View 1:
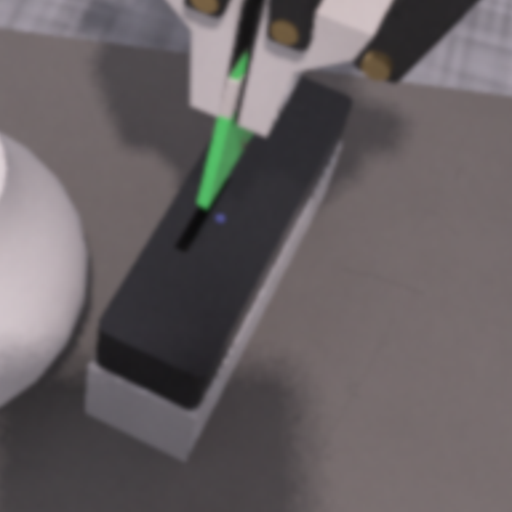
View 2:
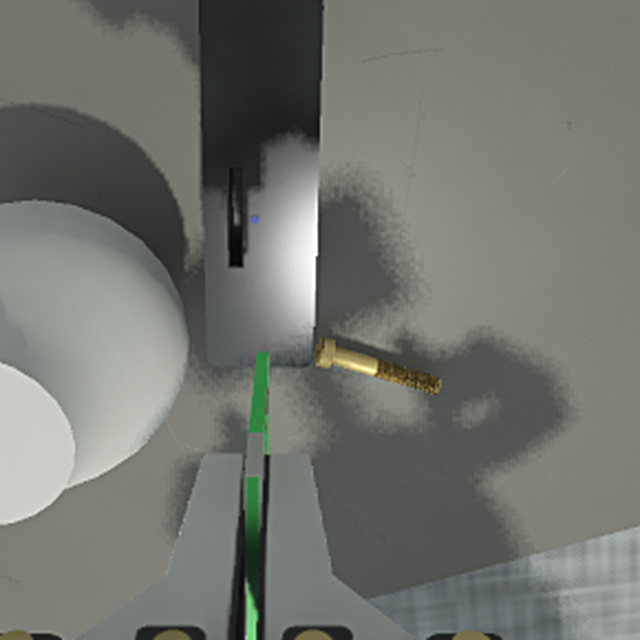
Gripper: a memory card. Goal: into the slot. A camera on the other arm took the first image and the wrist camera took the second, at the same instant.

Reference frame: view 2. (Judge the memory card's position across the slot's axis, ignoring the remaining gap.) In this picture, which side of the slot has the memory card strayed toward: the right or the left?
It has strayed toward the right.
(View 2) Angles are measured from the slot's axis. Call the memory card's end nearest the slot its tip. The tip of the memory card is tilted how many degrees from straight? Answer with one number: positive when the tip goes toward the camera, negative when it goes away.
-7°
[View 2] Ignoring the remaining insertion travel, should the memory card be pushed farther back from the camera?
No.
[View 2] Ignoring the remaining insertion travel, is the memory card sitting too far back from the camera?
Yes.
